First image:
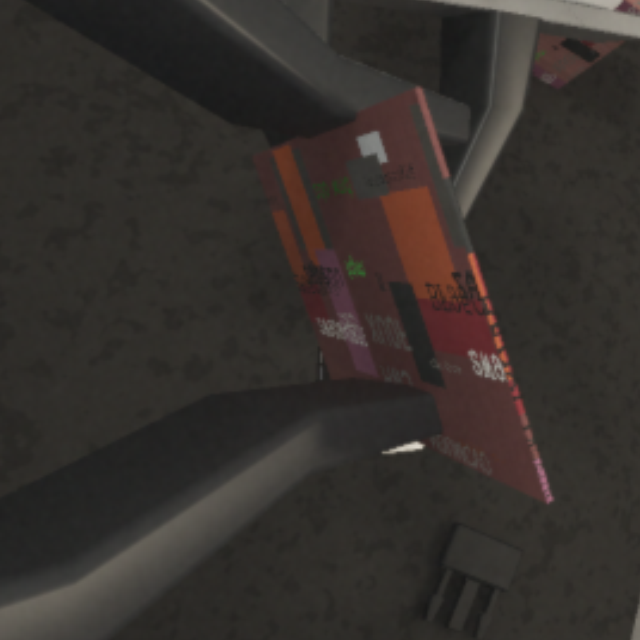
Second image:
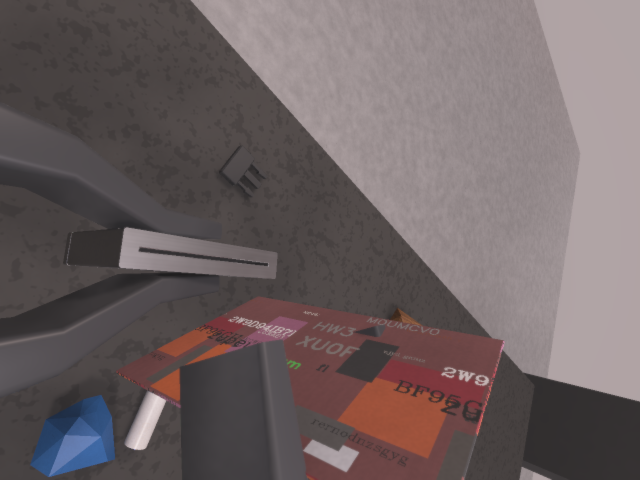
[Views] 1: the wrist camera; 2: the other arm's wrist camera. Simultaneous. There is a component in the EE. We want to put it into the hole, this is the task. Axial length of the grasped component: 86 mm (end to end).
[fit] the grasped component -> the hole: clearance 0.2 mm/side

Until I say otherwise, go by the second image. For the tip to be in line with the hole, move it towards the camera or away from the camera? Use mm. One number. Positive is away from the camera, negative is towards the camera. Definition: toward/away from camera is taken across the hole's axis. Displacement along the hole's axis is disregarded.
2.5
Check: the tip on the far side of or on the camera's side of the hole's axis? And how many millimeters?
camera's side, 2.5 mm
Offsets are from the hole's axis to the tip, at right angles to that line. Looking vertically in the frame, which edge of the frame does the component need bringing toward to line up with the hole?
The top edge
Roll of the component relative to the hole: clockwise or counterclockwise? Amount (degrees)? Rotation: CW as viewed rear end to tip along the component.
counterclockwise, 22°
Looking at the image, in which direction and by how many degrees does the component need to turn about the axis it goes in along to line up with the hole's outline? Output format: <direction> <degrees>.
clockwise 22
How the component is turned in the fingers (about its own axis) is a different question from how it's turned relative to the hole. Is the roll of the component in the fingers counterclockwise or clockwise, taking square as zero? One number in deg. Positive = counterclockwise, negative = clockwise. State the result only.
22
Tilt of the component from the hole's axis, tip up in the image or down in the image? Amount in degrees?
up, 3°
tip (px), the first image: [299, 283]
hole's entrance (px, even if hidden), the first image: [408, 303]
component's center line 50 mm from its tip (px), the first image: [385, 292]
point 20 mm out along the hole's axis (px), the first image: [449, 308]
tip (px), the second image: [200, 327]
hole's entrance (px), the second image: [215, 258]
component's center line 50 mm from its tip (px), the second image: [324, 364]
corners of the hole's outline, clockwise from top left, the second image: [143, 247], [266, 263], [266, 266], [142, 251]
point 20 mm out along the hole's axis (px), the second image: [256, 259]
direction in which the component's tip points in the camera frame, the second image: [-0.81, -0.02, 0.58]
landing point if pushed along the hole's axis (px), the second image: [198, 327]
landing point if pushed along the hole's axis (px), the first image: [298, 283]
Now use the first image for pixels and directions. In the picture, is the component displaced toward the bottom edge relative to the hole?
No
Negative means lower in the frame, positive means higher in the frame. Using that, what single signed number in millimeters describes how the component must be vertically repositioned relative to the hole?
-1.6 mm
